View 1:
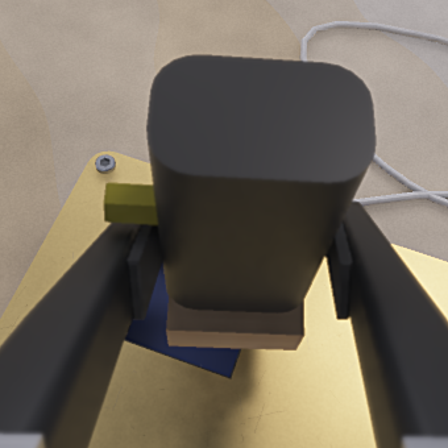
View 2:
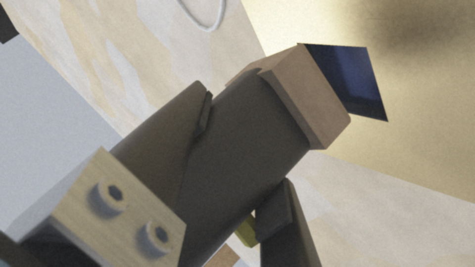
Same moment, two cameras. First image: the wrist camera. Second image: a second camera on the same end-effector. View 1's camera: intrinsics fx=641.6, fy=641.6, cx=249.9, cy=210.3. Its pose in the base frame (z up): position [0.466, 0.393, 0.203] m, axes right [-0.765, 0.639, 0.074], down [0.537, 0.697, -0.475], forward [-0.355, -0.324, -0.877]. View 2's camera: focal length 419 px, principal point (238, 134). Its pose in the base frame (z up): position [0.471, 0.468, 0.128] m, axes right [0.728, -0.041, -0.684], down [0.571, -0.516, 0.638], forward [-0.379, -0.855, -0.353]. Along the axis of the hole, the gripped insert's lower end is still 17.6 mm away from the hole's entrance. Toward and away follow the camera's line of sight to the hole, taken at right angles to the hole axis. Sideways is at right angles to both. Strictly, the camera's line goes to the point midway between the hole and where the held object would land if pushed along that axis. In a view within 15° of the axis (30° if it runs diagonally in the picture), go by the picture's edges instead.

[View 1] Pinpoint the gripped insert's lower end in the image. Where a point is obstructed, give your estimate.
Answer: (234, 289)

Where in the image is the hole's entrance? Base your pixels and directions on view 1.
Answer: (195, 304)

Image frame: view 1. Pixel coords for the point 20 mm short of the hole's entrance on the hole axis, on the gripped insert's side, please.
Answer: (195, 276)

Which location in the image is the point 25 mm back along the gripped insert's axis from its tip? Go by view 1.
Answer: (240, 251)

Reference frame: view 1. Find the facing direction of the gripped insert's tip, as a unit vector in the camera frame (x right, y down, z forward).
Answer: [-0.08, 0.44, 0.90]

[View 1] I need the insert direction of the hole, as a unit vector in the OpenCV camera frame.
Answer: [-0.07, 0.47, 0.88]

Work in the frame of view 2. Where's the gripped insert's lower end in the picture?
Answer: (299, 88)

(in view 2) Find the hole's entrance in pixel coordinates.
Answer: (341, 81)

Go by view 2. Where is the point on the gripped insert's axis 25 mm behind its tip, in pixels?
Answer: (252, 134)

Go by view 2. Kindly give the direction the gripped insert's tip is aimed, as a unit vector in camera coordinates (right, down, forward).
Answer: [0.67, -0.64, 0.39]

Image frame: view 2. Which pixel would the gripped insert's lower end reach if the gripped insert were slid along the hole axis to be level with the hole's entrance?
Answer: (331, 58)

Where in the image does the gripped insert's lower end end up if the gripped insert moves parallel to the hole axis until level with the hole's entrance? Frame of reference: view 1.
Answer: (231, 313)

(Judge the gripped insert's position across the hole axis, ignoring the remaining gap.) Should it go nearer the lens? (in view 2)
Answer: No

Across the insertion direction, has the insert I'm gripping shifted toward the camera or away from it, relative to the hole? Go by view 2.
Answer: It has shifted toward the camera.

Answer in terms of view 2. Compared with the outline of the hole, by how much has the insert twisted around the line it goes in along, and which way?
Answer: Anticlockwise, 18°.

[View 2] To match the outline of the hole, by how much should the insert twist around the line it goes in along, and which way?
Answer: Clockwise, 18°.

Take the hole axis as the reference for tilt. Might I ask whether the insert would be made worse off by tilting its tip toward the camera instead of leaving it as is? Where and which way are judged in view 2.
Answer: No
